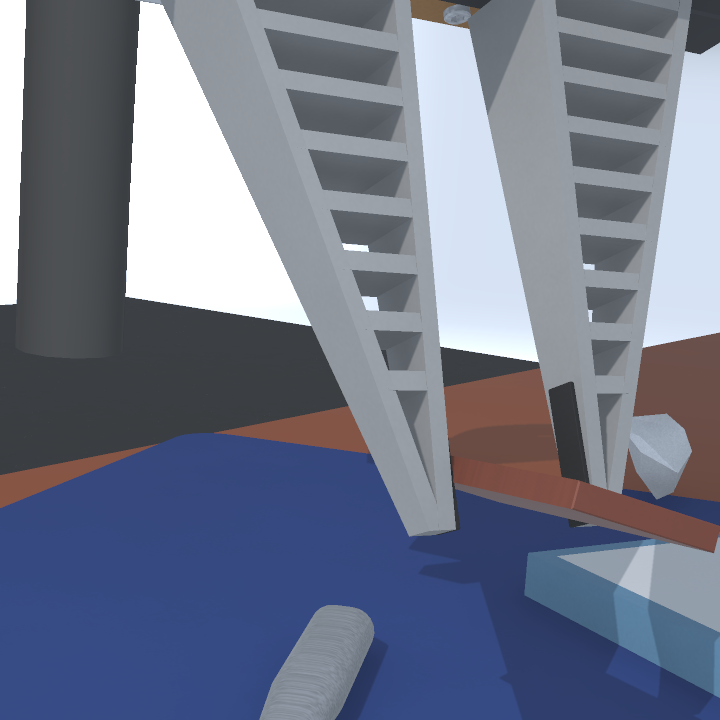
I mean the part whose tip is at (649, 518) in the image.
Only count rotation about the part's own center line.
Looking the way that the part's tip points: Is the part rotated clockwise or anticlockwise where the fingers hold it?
anticlockwise
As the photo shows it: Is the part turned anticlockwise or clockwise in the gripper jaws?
clockwise
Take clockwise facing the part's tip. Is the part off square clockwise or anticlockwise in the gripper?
clockwise
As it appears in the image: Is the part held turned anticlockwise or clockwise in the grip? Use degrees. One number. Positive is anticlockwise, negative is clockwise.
-15
